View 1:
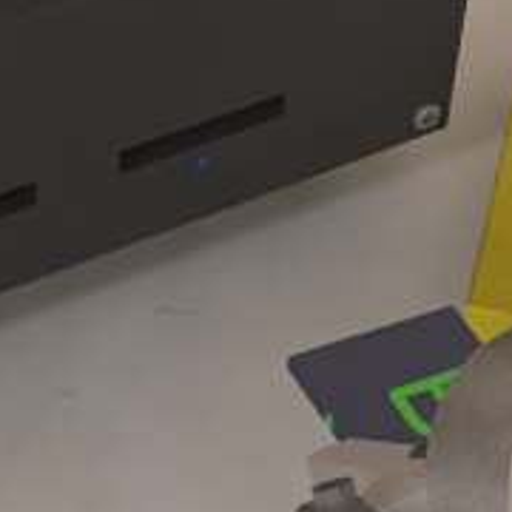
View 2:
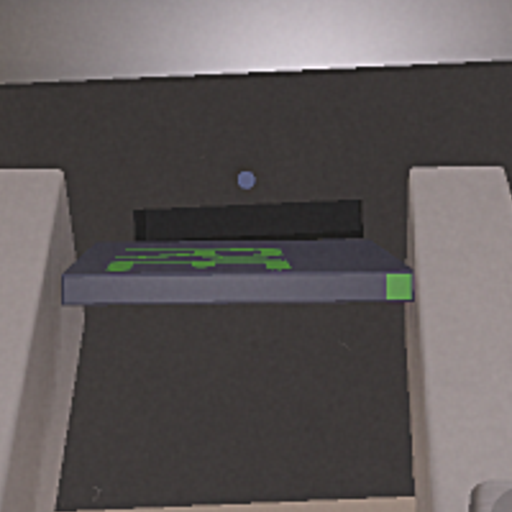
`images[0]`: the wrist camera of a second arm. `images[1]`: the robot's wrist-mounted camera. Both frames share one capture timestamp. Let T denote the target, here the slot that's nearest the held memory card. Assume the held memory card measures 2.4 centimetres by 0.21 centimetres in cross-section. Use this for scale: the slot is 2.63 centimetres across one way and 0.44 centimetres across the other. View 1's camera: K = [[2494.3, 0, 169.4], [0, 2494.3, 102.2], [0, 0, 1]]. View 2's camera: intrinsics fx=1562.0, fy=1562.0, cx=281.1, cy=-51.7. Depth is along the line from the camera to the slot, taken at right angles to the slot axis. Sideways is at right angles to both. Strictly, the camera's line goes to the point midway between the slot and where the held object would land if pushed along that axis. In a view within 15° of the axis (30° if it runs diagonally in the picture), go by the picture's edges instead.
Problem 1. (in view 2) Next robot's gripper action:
Swing the held memory card's back end 3° left, pivoting on its leading end. Roll it 2° counterclockwise, as seen from its back end. Then push it straight in.
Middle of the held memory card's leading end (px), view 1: (369, 335)
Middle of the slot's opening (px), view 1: (203, 133)
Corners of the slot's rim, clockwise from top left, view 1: (119, 151), (285, 92), (283, 116), (118, 175)
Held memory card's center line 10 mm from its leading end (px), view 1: (410, 389)
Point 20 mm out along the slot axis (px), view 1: (279, 224)
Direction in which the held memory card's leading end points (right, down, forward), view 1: [-0.44, -0.61, 0.66]
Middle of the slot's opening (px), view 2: (248, 223)
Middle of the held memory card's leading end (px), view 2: (233, 252)
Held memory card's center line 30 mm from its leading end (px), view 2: (238, 285)
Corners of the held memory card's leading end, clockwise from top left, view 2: (96, 241), (369, 239), (369, 263), (96, 266)
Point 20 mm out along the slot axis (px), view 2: (240, 235)
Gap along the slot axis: 42.3 mm
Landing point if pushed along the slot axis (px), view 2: (251, 223)
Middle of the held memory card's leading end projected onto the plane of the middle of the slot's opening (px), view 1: (200, 134)
